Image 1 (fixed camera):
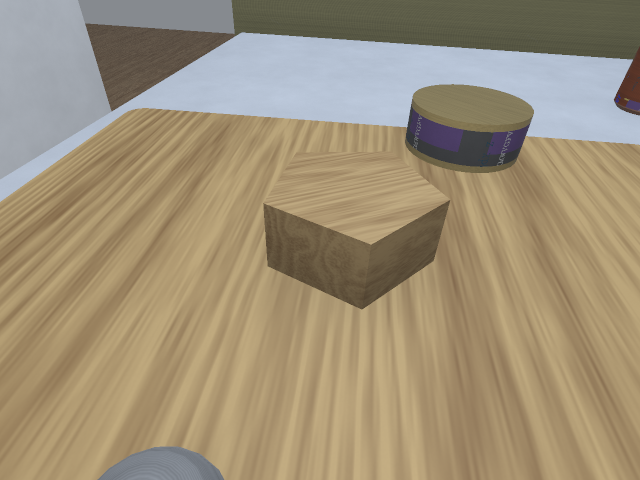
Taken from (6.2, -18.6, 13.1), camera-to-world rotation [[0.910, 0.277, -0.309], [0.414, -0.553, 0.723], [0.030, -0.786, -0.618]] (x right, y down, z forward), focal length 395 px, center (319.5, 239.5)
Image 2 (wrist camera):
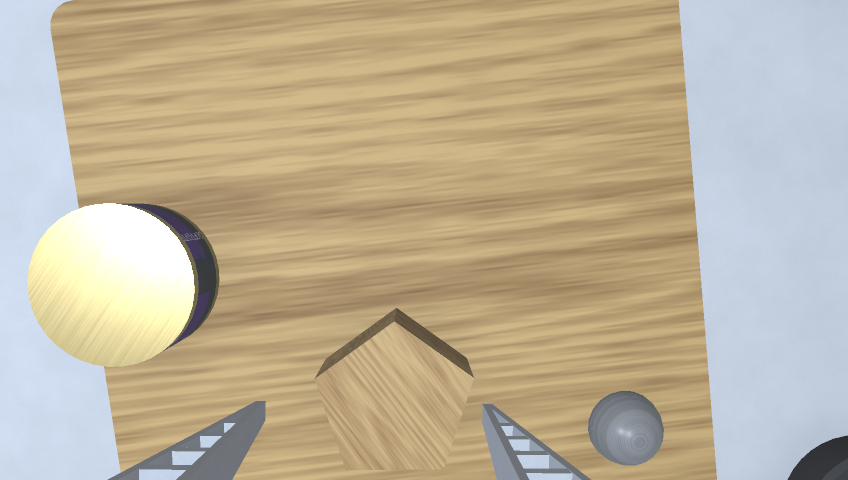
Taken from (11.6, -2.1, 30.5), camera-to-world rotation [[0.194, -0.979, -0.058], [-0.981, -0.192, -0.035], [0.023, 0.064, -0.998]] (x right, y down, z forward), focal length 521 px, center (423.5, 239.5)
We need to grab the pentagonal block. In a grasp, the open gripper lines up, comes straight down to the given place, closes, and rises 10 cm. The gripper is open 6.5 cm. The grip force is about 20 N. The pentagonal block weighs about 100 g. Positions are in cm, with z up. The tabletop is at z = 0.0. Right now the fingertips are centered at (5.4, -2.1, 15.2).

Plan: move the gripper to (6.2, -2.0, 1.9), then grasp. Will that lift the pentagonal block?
No

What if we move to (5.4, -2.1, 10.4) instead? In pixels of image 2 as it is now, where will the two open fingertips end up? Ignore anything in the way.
(299, 362) and (466, 365)

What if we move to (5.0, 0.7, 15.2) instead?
(170, 406) and (388, 408)

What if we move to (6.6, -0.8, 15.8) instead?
(219, 368) and (446, 372)

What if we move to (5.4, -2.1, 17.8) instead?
(235, 450) and (495, 453)

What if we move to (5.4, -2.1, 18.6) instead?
(224, 468) and (502, 470)

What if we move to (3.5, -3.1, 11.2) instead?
(311, 420) and (483, 422)

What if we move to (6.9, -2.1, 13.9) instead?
(285, 349) and (486, 352)
